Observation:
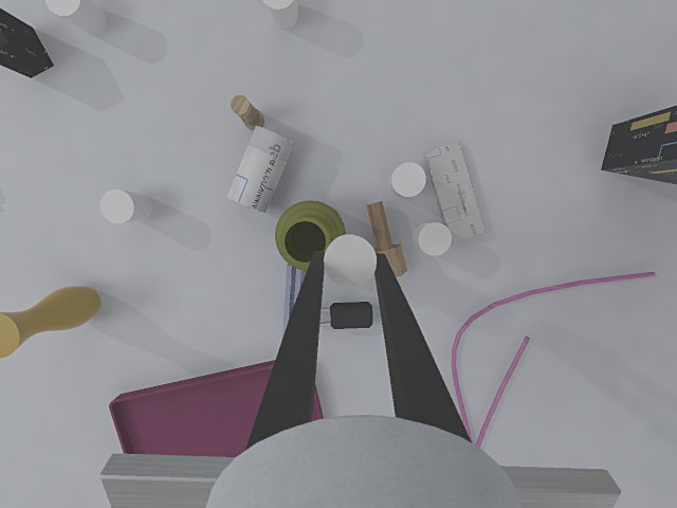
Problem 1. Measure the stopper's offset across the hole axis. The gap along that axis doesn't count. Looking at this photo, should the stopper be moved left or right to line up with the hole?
It should be moved left.

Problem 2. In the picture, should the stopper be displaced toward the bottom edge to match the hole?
No

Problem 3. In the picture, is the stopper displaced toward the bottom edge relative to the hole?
Yes
